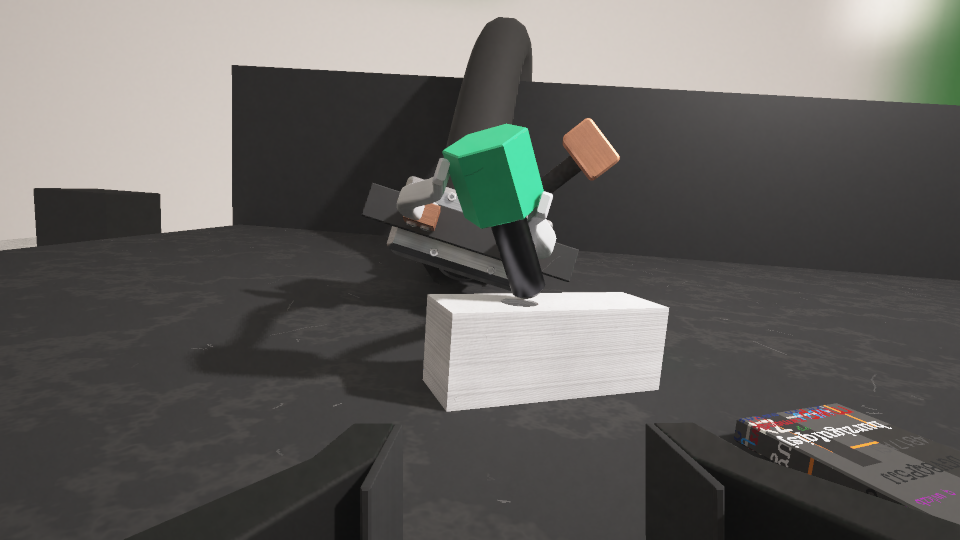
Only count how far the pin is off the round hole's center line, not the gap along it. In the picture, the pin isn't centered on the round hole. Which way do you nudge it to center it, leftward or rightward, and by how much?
Leftward, 3.5 mm
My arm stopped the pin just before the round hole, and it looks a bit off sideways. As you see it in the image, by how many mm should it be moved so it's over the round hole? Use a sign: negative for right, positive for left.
+3.5 mm
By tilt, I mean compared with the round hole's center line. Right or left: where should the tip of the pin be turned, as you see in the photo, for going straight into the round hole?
left
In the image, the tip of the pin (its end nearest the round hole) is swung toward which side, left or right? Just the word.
right
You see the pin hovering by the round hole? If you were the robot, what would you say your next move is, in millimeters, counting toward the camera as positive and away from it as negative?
+4.6 mm
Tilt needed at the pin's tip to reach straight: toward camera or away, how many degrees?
Toward, 22°
